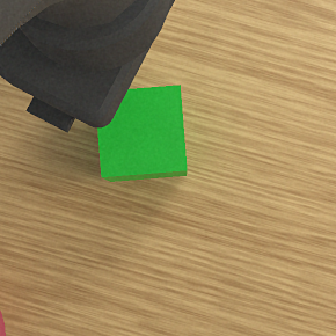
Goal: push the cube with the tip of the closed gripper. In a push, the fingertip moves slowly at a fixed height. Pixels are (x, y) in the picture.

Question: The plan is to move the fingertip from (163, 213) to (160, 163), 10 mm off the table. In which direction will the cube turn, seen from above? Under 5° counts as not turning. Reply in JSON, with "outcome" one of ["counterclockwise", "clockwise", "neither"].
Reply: {"outcome": "counterclockwise"}
